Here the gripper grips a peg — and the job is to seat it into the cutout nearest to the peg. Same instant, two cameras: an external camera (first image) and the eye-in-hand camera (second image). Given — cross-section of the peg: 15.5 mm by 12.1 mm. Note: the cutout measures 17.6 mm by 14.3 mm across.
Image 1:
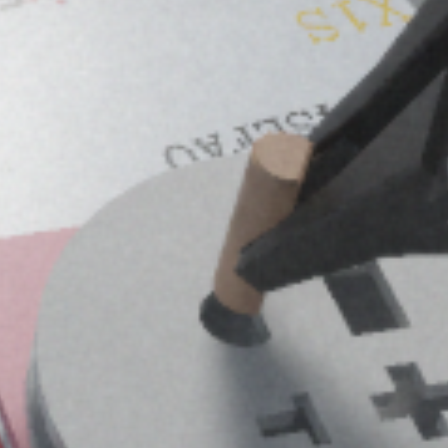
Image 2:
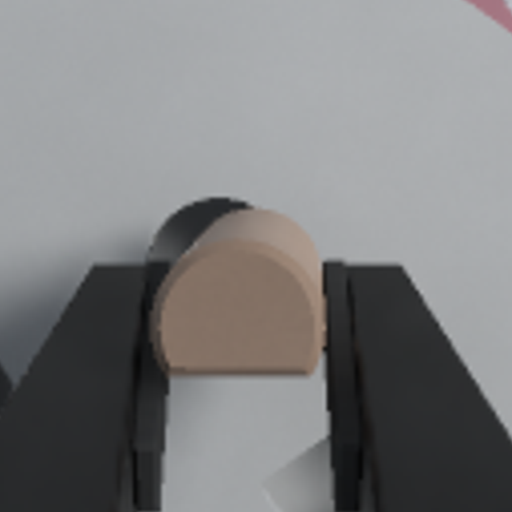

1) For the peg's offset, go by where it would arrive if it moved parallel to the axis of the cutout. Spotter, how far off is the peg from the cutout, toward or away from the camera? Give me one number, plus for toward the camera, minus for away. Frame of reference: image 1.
-4.3 mm

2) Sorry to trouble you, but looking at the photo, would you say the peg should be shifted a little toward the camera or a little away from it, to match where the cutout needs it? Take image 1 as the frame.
toward

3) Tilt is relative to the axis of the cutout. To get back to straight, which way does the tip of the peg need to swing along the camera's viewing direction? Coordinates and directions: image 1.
Toward the camera

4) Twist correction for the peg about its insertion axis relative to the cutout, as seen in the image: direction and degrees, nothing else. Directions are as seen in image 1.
counterclockwise 35°
